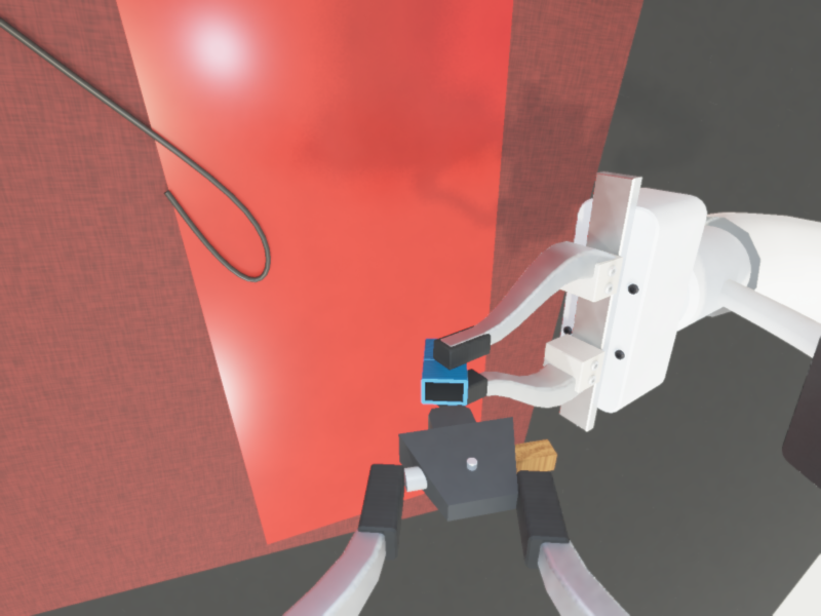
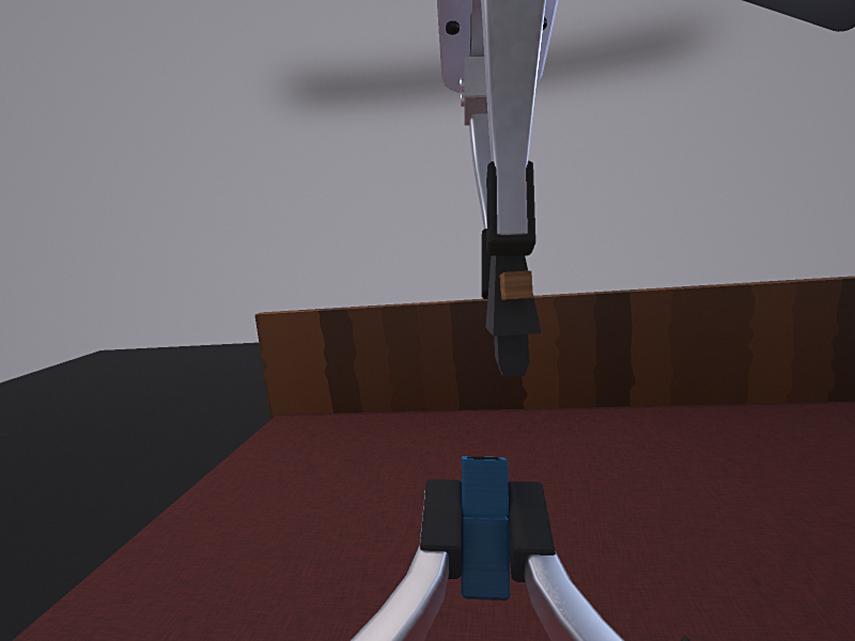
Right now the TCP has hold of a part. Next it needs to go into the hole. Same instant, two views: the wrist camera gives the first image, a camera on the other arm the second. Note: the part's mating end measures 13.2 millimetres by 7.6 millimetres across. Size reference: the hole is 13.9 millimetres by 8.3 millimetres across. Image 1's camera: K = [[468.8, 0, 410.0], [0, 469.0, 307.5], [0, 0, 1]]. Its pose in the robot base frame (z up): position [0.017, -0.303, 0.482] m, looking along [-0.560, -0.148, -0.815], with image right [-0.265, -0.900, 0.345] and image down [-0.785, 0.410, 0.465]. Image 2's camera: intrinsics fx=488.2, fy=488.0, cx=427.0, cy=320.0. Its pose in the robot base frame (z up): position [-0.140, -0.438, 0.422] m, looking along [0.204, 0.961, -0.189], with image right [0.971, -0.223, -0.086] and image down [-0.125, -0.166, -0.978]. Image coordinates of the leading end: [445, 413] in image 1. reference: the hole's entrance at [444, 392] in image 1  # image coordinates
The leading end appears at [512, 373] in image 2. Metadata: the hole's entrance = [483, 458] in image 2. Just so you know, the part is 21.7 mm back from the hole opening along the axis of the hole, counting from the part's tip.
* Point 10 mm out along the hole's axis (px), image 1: [444, 409]
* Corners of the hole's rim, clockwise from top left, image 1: [425, 381], [464, 383], [463, 402], [425, 400]
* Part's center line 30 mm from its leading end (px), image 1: [476, 490]
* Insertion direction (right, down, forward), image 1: [0.07, -0.43, 0.90]
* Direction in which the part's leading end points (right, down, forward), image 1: [-0.20, -0.47, 0.86]
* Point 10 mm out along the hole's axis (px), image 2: [483, 418]
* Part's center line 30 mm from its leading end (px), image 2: [506, 259]
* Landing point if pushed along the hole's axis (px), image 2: [513, 458]
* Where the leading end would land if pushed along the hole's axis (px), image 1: [446, 374]
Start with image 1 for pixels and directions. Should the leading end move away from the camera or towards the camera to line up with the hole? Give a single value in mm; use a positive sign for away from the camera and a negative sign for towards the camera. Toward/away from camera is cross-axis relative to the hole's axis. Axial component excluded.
7.6
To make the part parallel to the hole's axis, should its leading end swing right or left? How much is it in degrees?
Right, 15 deg
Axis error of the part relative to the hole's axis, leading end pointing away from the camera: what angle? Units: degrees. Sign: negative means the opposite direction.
-3
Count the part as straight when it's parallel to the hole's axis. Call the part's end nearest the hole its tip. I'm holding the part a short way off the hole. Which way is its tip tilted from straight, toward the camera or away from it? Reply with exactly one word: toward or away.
toward
